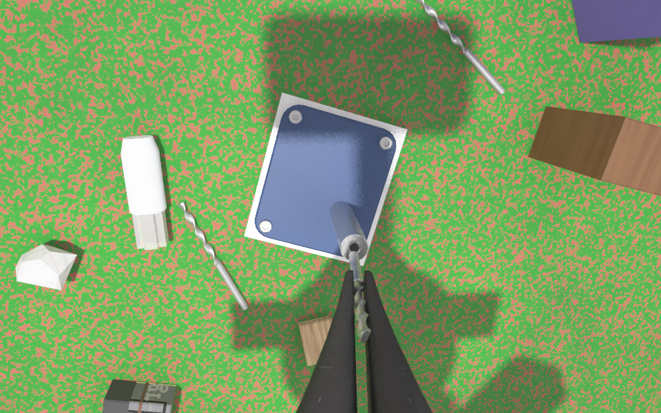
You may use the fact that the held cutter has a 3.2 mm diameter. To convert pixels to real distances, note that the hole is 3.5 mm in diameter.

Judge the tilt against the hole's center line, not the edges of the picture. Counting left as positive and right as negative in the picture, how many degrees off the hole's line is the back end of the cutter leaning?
4°

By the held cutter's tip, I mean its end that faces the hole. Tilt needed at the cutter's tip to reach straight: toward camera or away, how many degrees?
Toward, 2°

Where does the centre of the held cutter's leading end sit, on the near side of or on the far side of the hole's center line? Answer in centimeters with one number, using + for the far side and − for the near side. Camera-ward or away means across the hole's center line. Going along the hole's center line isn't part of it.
0.1
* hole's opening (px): (354, 248)
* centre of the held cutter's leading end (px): (353, 255)
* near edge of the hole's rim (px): (352, 243)
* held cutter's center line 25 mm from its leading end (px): (357, 283)
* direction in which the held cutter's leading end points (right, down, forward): [0.00, -0.23, 0.97]
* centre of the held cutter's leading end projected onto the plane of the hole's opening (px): (352, 250)
